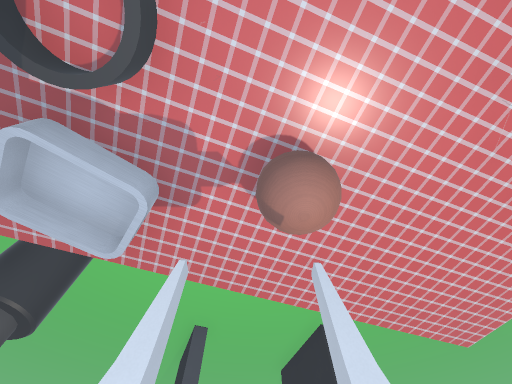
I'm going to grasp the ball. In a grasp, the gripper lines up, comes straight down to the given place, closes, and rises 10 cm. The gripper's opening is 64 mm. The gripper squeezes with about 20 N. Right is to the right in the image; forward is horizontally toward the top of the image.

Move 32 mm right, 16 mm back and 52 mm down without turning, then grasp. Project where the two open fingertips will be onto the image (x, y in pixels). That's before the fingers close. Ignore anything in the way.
(251, 226) and (338, 228)

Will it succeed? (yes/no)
no

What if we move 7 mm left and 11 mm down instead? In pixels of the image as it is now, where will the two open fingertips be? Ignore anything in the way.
(178, 250) and (295, 253)

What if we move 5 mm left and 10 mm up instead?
(171, 282) and (306, 285)

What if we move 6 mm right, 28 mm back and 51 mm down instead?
(217, 239) and (301, 241)

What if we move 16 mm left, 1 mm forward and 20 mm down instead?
(167, 238) and (277, 241)
